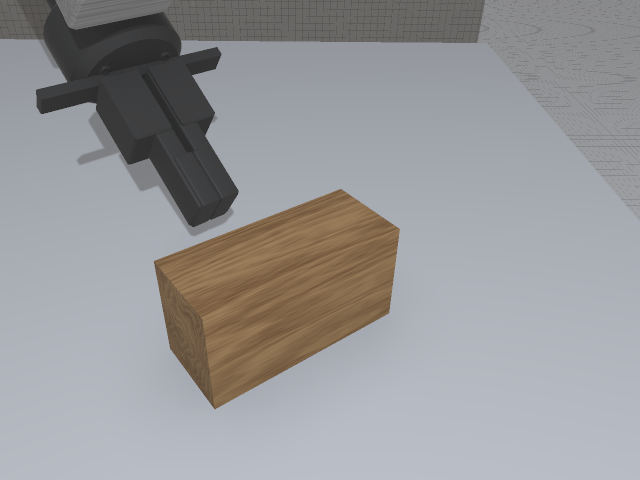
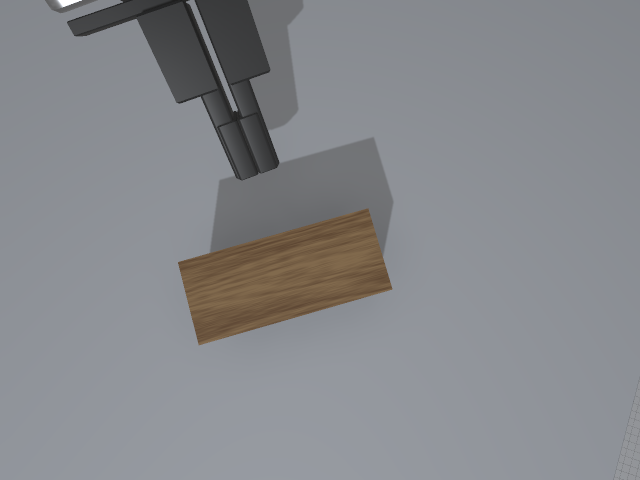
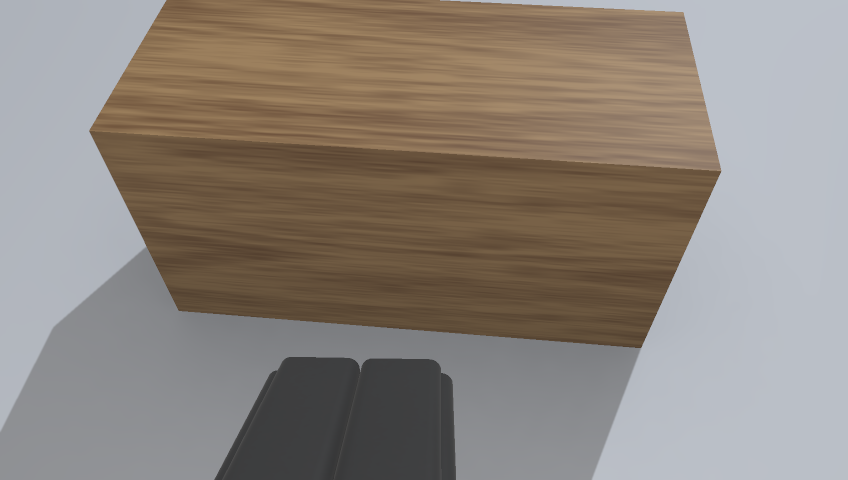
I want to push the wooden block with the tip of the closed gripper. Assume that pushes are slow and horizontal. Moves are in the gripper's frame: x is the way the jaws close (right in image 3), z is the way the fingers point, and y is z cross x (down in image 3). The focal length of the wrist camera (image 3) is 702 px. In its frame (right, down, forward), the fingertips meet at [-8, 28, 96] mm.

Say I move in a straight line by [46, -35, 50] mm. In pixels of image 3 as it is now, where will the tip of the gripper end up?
[628, 143]

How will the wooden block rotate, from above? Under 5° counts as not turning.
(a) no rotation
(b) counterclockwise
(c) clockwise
b
